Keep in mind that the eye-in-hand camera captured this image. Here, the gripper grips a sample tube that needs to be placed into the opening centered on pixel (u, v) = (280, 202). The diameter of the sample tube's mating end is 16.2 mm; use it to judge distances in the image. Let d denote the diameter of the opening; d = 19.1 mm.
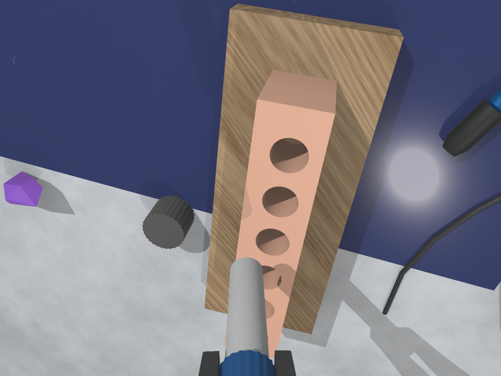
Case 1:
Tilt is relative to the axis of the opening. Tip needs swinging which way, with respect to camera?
Toward the camera.

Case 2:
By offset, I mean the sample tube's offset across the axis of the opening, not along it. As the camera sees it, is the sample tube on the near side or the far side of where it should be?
the far side

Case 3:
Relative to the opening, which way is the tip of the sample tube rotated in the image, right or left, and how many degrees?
Left, 10 degrees

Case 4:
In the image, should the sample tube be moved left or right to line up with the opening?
Right

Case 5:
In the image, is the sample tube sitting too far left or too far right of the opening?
Left

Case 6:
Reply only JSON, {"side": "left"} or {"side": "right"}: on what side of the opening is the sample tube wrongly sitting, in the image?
{"side": "left"}
